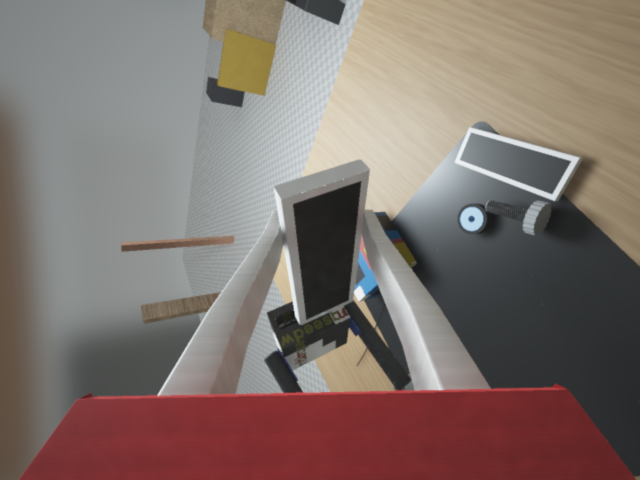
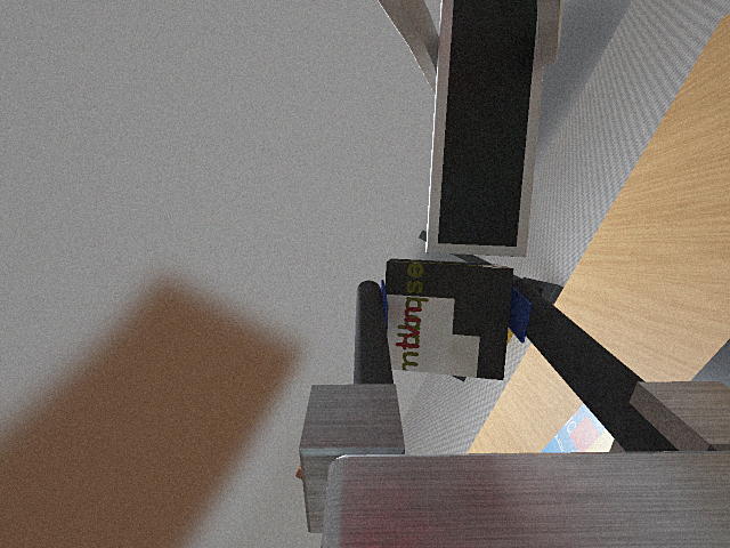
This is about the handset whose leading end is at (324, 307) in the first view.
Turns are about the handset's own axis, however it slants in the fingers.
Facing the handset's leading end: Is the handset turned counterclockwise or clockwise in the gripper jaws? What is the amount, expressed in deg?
Clockwise, 26°
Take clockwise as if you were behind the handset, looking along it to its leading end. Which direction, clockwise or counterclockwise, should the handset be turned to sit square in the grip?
Clockwise
